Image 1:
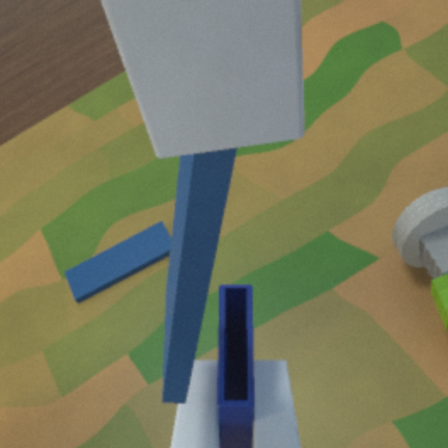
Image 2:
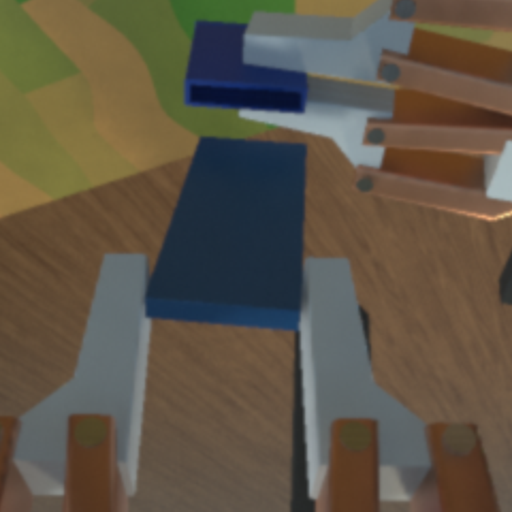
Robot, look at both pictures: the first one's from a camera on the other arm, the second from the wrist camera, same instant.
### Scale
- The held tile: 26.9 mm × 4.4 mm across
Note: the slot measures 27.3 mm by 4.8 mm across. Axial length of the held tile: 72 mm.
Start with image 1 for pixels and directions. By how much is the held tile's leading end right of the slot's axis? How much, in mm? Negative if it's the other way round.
-12.2
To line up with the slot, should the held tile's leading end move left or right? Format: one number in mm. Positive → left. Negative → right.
-12.2
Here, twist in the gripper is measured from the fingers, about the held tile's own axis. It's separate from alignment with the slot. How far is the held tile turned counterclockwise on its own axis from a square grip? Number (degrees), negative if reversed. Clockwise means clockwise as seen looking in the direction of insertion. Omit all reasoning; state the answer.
-1
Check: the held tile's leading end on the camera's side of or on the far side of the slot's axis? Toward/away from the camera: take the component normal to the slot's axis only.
Camera's side
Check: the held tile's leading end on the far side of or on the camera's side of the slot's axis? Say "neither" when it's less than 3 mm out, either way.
neither
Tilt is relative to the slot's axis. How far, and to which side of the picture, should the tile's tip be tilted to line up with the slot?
10° to the right
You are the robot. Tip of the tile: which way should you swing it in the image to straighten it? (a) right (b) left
a
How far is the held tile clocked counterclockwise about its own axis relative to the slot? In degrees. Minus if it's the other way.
2
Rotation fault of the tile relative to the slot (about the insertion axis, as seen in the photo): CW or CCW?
CCW
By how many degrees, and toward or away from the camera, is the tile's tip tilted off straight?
2 degrees, toward the camera.
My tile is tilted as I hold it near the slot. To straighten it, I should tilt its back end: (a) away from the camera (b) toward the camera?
b
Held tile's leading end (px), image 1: (175, 344)
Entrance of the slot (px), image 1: (235, 341)
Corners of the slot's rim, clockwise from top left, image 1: (224, 288), (246, 288), (248, 400), (223, 400)
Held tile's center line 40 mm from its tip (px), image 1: (200, 172)
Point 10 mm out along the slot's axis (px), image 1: (235, 312)
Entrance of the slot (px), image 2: (245, 97)
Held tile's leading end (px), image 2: (253, 147)
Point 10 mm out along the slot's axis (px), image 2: (243, 119)
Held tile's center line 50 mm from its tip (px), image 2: (234, 249)
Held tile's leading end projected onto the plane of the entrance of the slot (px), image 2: (253, 140)
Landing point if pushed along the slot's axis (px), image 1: (176, 353)
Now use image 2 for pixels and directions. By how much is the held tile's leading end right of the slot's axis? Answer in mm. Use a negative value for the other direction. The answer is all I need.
2.6
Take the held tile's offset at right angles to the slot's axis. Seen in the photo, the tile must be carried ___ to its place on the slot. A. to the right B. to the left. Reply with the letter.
B
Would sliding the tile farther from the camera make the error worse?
Yes
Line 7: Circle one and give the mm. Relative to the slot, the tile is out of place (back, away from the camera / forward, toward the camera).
Back, away from the camera, 12.0 mm
